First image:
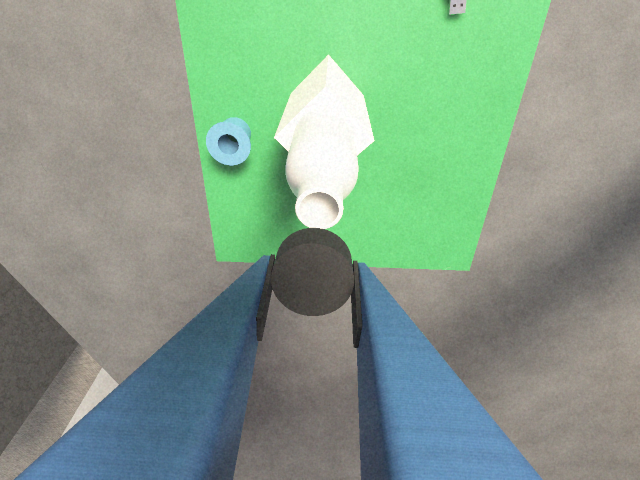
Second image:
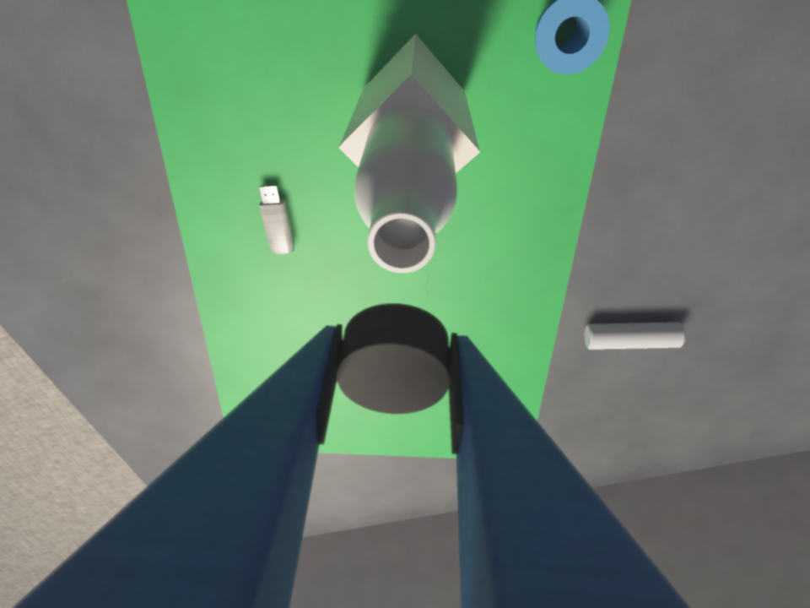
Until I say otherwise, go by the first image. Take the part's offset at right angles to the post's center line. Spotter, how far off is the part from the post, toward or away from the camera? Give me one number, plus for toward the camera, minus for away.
+3.8 mm
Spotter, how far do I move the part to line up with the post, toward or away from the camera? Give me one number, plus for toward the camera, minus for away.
-3.8 mm
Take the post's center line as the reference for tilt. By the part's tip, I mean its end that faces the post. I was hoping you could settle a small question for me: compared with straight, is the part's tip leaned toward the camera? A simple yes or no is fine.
No
